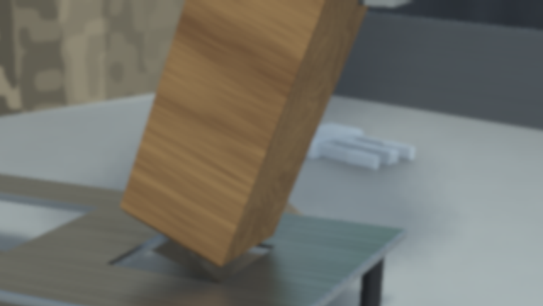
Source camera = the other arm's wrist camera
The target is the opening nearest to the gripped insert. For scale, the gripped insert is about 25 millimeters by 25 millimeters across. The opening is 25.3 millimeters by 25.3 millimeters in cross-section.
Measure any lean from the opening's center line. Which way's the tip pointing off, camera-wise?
Away from the camera.
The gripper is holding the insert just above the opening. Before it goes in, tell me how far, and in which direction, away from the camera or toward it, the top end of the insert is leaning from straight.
9 degrees, toward the camera
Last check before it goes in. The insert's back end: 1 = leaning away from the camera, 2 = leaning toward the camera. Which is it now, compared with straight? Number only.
2
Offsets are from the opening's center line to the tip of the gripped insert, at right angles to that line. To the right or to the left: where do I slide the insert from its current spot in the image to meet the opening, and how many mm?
To the left, 1 mm
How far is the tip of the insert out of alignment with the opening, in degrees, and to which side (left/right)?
19 degrees, left
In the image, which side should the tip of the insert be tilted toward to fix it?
Right
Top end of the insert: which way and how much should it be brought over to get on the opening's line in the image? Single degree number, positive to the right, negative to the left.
-19°
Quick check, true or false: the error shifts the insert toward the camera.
False
